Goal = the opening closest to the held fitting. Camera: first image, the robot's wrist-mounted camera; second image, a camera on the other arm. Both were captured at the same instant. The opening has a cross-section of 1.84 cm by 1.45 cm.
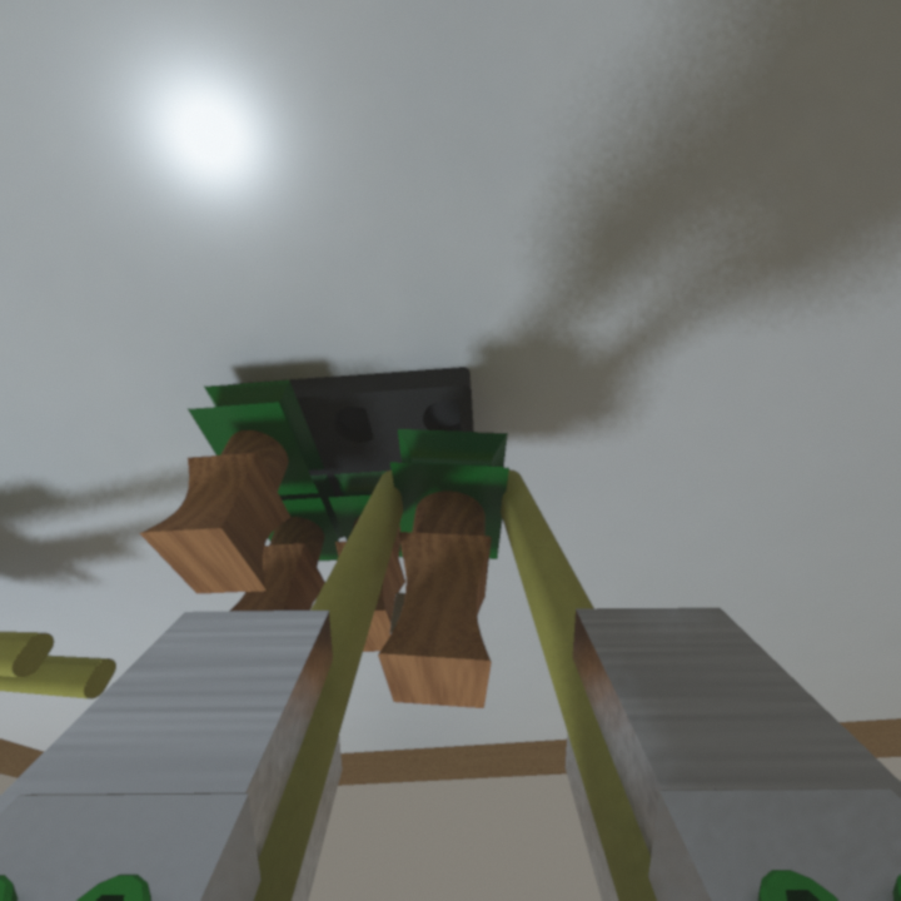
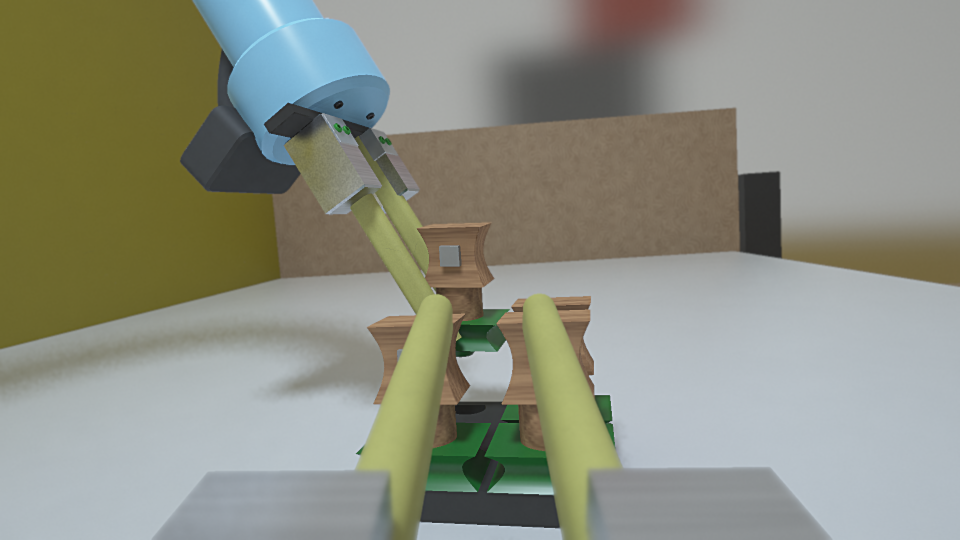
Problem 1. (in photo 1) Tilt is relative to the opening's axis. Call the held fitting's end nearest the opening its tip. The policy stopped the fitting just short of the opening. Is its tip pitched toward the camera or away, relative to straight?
Its tip is pitched toward the camera.

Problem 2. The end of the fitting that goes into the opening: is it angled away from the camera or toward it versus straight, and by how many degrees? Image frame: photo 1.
Toward the camera, 2°

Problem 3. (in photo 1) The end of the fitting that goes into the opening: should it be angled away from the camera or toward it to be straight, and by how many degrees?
Away from the camera, 2°

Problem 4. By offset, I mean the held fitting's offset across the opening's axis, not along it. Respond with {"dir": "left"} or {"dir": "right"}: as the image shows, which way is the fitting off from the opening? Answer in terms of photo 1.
{"dir": "right"}

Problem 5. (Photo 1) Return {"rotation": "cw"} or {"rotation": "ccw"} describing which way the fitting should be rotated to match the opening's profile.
{"rotation": "ccw"}

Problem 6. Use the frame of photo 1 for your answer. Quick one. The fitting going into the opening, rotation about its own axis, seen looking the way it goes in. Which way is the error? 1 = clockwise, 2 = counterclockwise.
1

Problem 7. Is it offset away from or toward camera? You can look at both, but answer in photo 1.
Toward

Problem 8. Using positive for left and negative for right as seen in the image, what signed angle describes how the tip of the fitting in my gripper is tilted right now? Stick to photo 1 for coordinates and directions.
-4°
